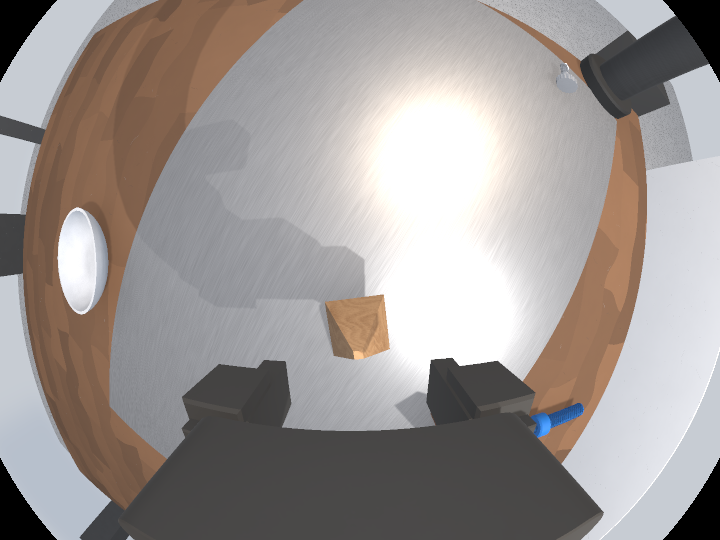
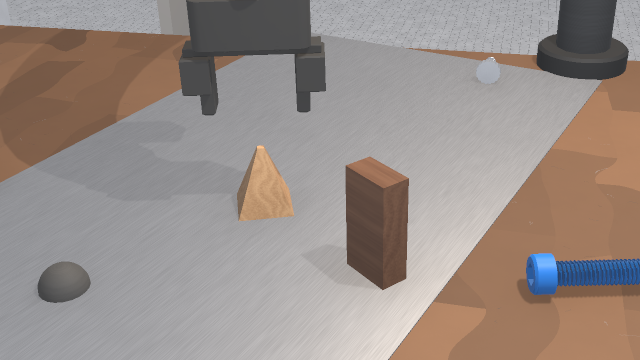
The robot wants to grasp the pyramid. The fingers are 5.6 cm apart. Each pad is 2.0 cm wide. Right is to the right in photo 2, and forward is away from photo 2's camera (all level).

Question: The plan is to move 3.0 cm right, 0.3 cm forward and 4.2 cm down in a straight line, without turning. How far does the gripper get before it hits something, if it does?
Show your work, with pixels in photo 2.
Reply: Path of the gripper's tip: [257, 109] to [302, 158]
Height above the table: 7.7 cm to 3.6 cm
After 4.2 cm, a finger hits the pyramid at [255, 149].
Answer: About 4.2 cm
